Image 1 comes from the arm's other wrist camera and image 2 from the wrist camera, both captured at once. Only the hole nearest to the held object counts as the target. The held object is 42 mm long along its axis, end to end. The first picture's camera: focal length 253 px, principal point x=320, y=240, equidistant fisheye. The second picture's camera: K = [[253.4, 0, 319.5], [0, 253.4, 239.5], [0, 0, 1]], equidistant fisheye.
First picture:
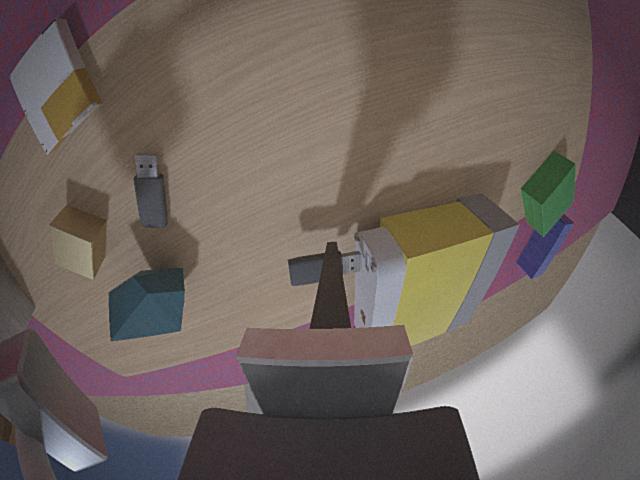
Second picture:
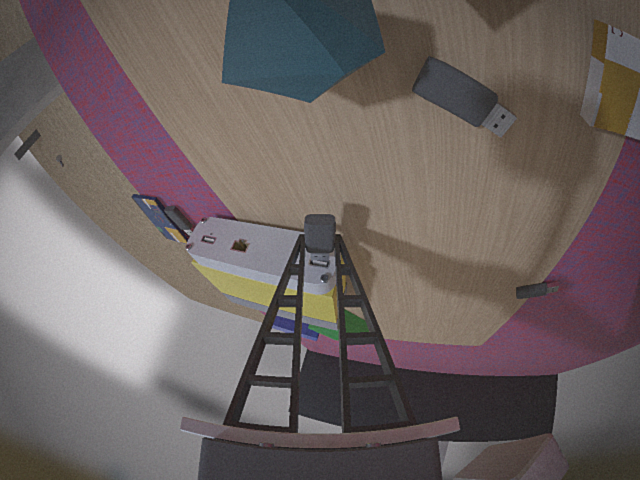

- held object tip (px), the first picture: x=360, y=261
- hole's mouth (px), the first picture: x=367, y=262
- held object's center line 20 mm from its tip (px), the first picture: x=327, y=266
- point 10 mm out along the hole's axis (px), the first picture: x=351, y=266
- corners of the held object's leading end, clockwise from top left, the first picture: x=358, y=250, x=361, y=253, x=361, y=271, x=358, y=267
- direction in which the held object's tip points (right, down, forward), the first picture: [0.97, -0.15, 0.19]
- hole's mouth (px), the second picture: x=319, y=262
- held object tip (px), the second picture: x=320, y=257
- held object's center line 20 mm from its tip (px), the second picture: x=319, y=241
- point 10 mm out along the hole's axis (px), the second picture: x=317, y=255
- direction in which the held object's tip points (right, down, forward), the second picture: [0.00, 0.52, 0.85]
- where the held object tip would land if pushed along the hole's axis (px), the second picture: x=320, y=260
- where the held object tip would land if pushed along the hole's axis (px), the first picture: x=365, y=259
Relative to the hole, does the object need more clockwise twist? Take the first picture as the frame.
Yes.
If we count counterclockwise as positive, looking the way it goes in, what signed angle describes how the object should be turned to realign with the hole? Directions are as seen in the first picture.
-15°
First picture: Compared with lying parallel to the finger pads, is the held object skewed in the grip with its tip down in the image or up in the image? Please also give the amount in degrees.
0°
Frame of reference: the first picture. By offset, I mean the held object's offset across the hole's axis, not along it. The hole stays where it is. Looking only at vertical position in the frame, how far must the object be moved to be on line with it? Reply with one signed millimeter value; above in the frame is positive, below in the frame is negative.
-2 mm
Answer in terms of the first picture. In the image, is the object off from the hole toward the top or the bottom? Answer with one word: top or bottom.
top
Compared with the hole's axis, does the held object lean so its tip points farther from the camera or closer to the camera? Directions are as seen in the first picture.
farther
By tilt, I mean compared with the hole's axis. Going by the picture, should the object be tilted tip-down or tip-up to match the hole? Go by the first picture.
tip-up
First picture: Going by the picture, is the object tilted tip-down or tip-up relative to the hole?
tip-down
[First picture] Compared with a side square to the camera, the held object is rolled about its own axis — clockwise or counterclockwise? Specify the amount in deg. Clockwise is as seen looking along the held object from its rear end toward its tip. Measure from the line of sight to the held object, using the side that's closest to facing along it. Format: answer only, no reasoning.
31° clockwise
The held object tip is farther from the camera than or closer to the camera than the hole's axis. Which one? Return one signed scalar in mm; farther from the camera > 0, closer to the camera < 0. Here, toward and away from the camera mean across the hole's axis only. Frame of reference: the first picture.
1
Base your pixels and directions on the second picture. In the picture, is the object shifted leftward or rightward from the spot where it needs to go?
It's shifted rightward.
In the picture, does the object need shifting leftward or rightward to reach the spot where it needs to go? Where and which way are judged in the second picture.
It needs shifting leftward.
